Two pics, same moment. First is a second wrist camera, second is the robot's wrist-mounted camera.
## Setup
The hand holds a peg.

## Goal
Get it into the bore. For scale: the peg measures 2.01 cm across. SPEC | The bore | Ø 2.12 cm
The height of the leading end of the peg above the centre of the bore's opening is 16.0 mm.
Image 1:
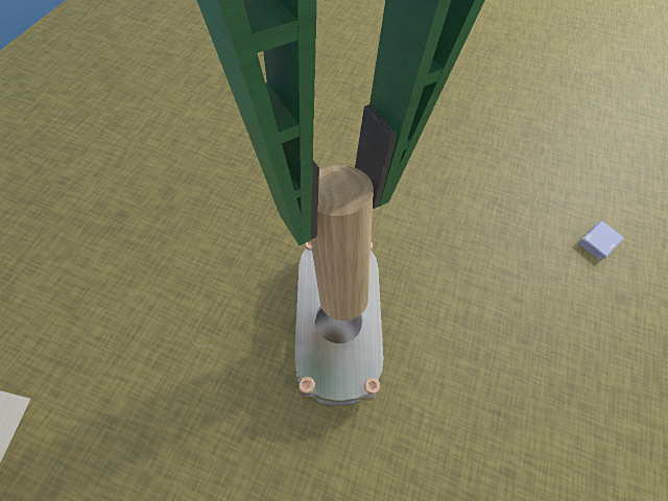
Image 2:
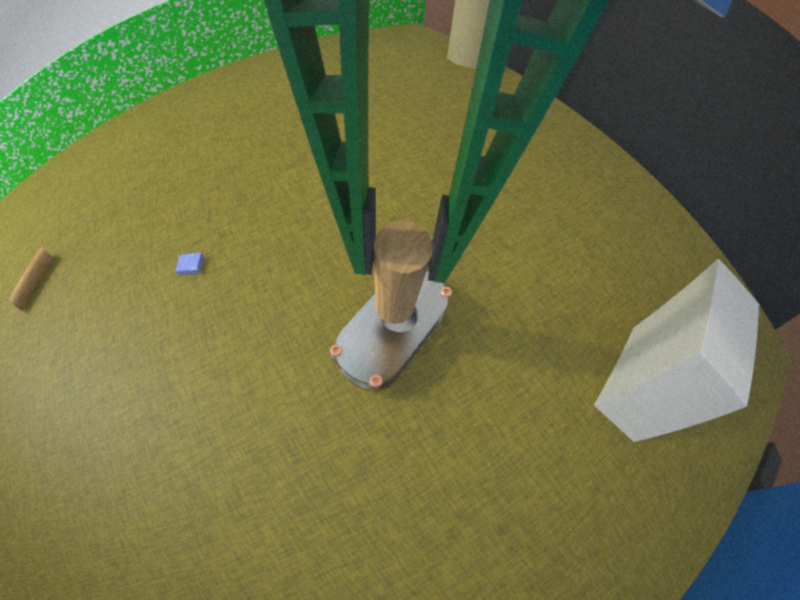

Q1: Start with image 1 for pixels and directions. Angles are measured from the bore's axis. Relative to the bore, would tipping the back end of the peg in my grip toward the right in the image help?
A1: Yes

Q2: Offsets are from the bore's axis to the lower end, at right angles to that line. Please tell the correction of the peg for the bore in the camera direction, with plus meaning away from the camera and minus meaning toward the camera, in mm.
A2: -4.0 mm

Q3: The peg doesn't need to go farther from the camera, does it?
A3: No, it doesn't.

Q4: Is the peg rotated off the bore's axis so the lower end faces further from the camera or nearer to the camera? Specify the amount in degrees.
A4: nearer, 6°

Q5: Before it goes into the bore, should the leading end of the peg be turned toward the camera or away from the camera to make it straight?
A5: away

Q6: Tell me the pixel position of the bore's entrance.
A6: [338, 320]

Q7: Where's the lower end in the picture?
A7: [344, 298]

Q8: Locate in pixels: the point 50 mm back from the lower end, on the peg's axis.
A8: [339, 220]

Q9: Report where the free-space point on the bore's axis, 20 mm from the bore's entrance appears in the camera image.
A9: [342, 303]

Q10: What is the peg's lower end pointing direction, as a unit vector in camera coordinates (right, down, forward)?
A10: [0.05, 0.59, 0.81]

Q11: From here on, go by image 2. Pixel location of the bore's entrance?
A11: [399, 314]

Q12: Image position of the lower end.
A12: [394, 304]

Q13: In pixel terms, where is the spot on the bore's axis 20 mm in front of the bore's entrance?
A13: [401, 297]

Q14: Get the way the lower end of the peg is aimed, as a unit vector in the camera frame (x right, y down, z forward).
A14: [-0.06, 0.33, 0.94]

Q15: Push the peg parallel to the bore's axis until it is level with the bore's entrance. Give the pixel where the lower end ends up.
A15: [393, 318]

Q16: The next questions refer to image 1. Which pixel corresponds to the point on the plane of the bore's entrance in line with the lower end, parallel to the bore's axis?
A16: [341, 311]
